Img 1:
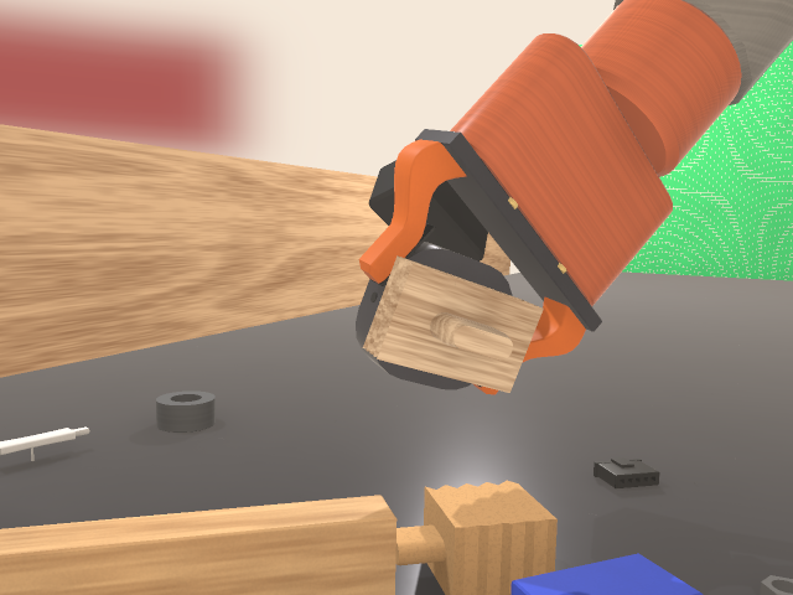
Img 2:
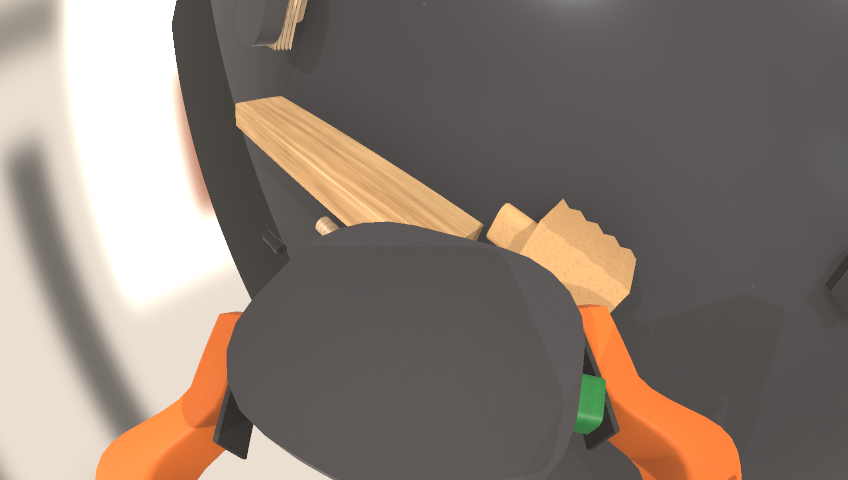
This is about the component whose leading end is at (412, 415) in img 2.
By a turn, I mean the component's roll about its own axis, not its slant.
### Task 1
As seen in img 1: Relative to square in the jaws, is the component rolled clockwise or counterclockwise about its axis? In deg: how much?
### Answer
25° counterclockwise
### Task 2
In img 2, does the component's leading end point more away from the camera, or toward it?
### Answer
away
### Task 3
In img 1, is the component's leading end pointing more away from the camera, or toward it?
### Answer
toward
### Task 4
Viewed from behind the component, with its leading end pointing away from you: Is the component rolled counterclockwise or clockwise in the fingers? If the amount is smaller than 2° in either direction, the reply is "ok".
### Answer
clockwise
